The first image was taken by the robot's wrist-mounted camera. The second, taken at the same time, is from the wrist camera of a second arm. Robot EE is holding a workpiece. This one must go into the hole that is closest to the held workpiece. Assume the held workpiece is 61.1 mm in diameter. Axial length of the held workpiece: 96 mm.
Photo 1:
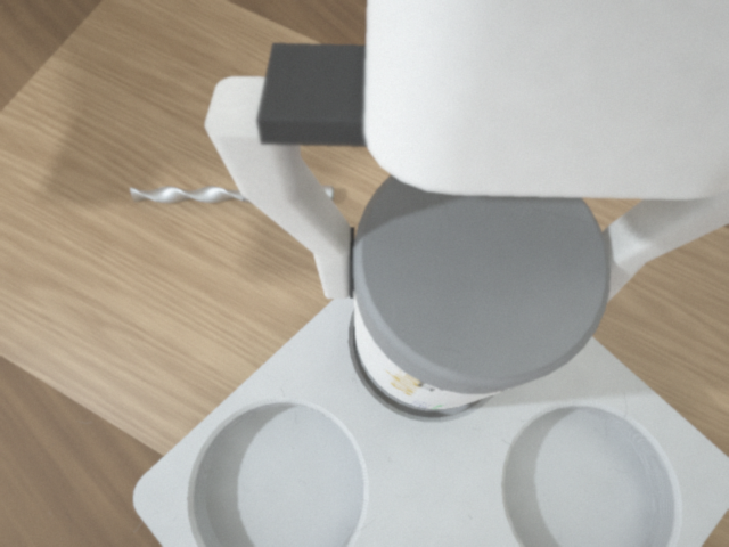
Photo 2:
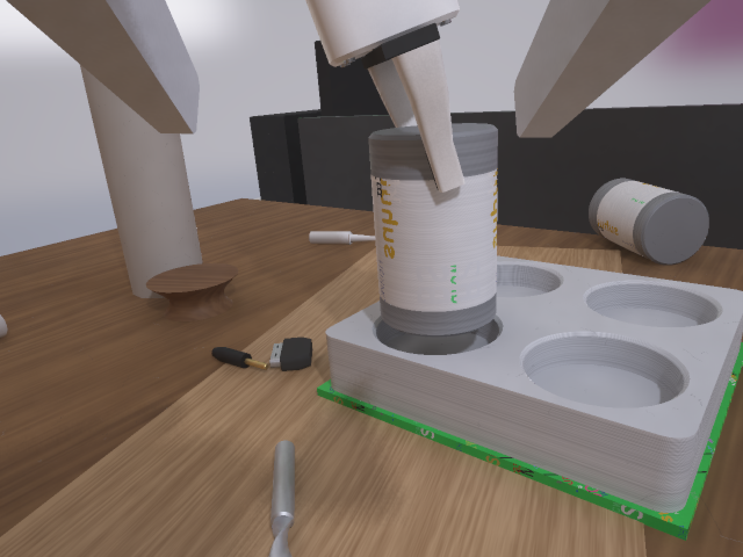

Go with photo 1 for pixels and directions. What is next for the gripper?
It's lined up and straight, so slide it straight in.
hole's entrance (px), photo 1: [430, 336]
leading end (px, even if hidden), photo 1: [429, 334]
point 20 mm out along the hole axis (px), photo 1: [437, 326]
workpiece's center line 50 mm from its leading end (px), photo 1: [450, 303]
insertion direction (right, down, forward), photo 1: [-0.01, 0.31, 0.95]
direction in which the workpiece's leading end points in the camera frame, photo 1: [-0.01, 0.31, 0.95]
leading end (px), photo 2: [437, 314]
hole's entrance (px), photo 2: [436, 325]
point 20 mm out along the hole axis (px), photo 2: [435, 290]
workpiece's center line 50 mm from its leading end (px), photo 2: [435, 222]
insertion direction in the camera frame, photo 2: [0.07, 0.94, 0.34]
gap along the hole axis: 7.0 mm
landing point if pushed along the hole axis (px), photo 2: [438, 326]
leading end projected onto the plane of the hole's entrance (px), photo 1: [427, 338]
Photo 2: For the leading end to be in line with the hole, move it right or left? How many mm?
left, 0.8 mm
